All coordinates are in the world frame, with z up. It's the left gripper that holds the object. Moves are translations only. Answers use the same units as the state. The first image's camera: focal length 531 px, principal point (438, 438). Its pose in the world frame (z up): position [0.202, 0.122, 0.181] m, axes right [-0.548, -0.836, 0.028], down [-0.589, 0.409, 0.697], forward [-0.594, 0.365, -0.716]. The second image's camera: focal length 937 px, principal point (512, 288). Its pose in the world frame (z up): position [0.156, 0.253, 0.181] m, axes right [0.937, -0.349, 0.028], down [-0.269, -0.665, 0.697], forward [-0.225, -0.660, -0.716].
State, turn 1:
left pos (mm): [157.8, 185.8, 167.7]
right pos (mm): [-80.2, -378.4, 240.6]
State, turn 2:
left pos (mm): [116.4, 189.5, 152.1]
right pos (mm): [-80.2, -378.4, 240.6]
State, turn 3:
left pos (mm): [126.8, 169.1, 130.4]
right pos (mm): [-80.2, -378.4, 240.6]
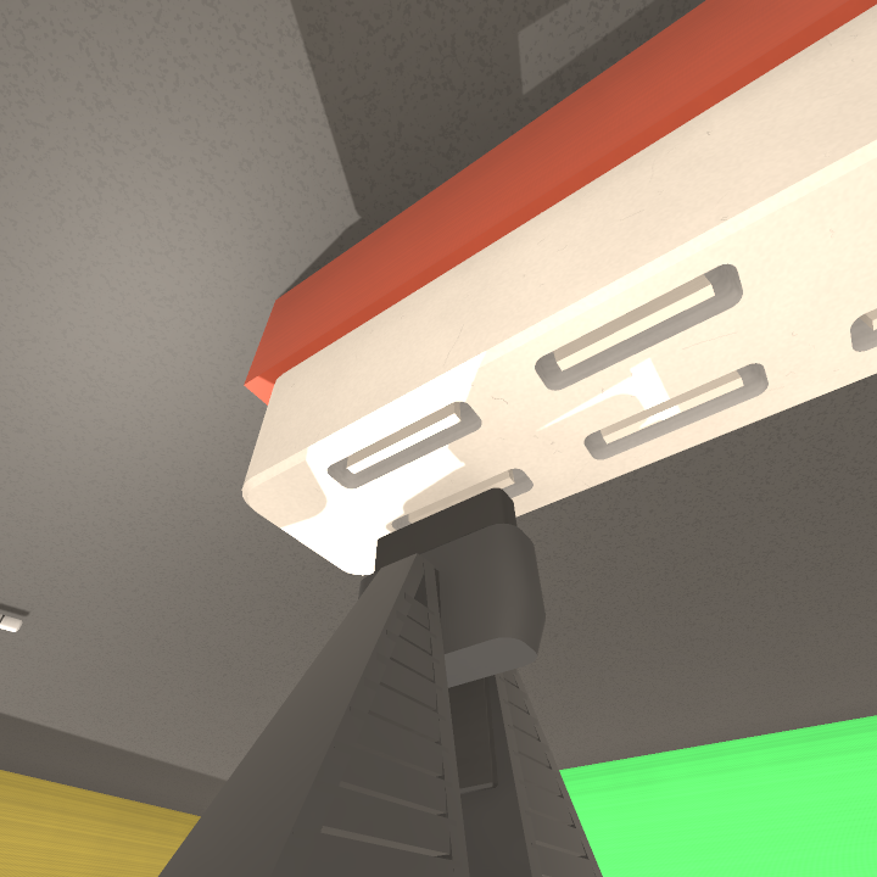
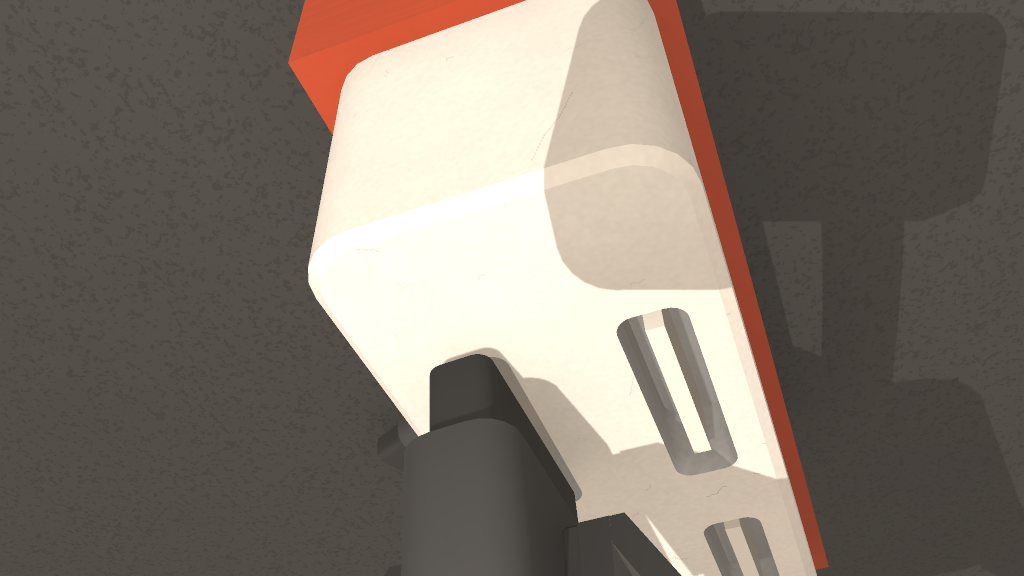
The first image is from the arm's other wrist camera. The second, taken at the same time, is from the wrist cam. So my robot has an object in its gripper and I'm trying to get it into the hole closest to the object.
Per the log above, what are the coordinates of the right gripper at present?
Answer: [-80.2, -378.4, 240.6]
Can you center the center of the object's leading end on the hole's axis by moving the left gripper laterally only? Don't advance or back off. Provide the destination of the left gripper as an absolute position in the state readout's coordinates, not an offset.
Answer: [126.5, 164.9, 130.4]
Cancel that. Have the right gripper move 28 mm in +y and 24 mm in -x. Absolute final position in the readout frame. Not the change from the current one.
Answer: [-104.2, -350.4, 240.6]
